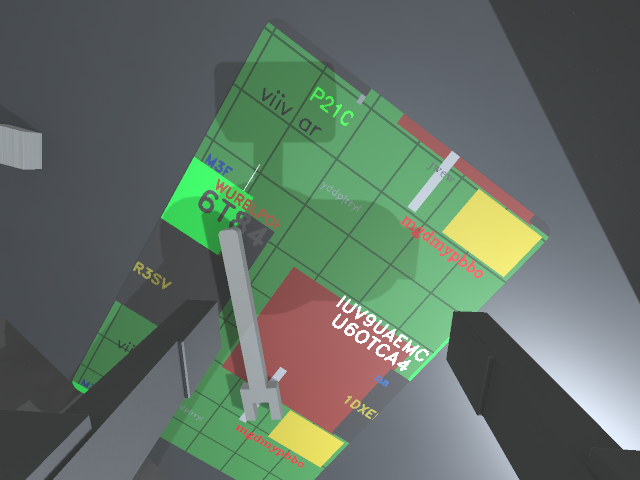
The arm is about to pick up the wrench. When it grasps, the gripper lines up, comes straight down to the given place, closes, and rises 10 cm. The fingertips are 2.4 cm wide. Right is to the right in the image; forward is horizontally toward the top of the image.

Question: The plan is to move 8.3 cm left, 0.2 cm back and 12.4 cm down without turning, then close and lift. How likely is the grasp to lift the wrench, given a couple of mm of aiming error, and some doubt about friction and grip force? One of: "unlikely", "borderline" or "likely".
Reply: borderline

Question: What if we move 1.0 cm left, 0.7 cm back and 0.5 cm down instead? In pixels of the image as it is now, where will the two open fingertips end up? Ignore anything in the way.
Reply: [206, 331] and [421, 341]

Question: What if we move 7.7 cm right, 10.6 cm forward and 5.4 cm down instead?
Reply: [385, 93] and [588, 94]

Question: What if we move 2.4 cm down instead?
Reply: [237, 300] and [431, 308]

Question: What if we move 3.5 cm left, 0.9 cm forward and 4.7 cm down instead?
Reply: [192, 268] and [360, 274]

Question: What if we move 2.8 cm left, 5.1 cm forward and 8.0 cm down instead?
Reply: [218, 193] and [369, 197]

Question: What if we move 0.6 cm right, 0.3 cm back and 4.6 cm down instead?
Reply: [259, 288] and [430, 295]

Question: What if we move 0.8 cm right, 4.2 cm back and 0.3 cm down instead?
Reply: [244, 395] and [453, 408]

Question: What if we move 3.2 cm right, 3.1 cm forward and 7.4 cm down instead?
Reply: [305, 224] and [462, 229]
